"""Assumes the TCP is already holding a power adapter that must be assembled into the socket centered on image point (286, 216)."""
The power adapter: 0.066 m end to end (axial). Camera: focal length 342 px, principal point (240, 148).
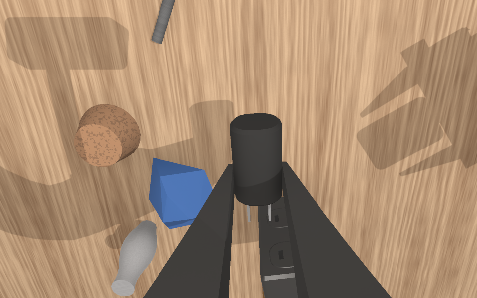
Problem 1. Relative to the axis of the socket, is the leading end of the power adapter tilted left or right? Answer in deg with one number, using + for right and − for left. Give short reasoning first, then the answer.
Leading end at (259, 218)
50 mm back along its center line: (256, 146)
If it were straight, that would be at (245, 147)
The difference has a component of 11.0 px right
At about 1.79 px/mm, that's 11.0 / 1.79 = 6.1 mm
Its tail end leans asin(6.1 / 50) = 7° that way, so its leading end points left
Final answer: -7
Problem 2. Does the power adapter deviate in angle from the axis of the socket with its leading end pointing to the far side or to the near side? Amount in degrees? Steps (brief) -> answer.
Leading end at (259, 218)
50 mm back along its center line: (256, 146)
If it were straight, that would be at (245, 147)
The difference has a component of 0.5 px to the near side
At about 0.78 px/mm, that's 0.5 / 0.78 = 0.6 mm
Its tail end leans asin(0.6 / 50) = 1° that way, so its leading end points to the far side
Final answer: far side, 1 degree
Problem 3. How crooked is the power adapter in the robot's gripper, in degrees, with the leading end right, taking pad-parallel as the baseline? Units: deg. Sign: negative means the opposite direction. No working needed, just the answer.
0
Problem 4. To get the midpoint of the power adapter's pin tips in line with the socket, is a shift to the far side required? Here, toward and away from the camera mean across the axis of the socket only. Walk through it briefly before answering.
Leading end at (259, 218), socket at (286, 216)
Gap along the axis ≈ 12.1 mm
Pushed straight in, it lands at (262, 233)
Its miss has a component of 12.9 px to the near side
Scale that way ≈ 0.99 px/mm
Offset = 12.9 / 0.99 = 13.0 mm
Final answer: yes
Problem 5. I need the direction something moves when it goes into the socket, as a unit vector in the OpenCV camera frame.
[0.18, 0.88, 0.43]
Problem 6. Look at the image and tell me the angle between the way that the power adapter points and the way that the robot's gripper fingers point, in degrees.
90 degrees
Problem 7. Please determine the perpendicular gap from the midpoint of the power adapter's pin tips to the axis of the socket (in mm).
21.4 mm
